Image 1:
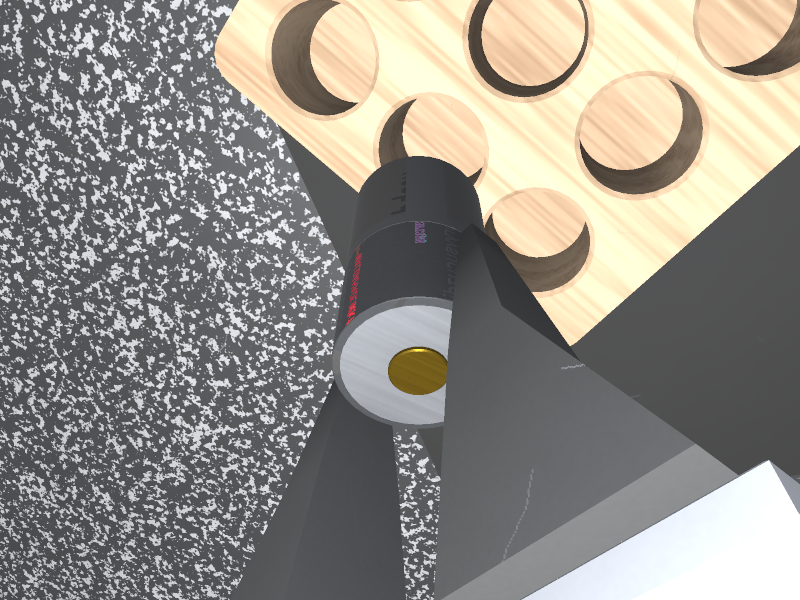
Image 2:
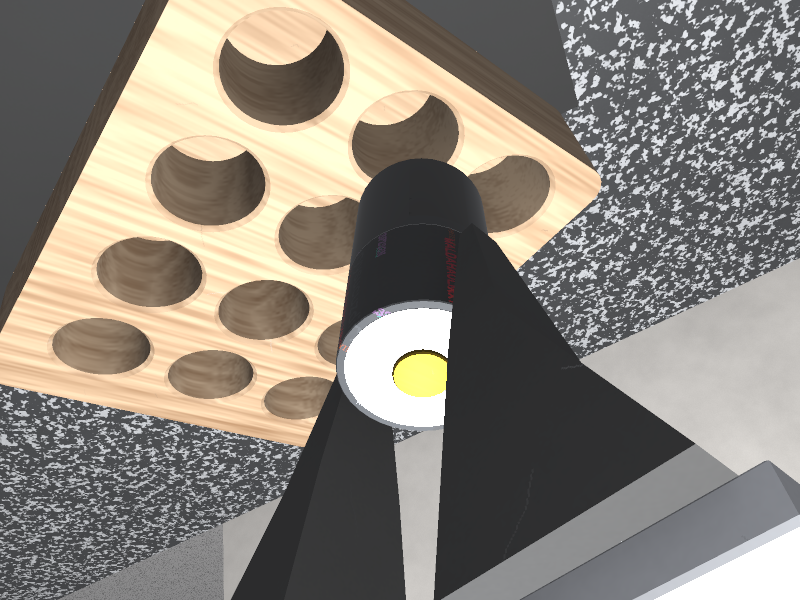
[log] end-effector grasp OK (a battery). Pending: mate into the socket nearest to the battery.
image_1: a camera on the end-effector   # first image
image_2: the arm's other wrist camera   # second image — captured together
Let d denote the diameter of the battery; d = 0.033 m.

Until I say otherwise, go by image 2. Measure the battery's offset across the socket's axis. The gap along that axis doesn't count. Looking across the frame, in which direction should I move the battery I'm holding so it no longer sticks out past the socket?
To the right.
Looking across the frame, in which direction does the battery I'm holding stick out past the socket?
To the left.
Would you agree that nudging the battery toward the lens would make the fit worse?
Yes
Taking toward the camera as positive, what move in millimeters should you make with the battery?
-8.6 mm
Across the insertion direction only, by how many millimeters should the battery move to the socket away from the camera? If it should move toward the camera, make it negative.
+8.6 mm
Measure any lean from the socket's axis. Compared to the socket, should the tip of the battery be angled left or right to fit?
Left.
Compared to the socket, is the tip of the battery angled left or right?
Right.
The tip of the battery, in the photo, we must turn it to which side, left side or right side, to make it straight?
left
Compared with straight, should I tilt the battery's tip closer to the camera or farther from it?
Closer to the camera.
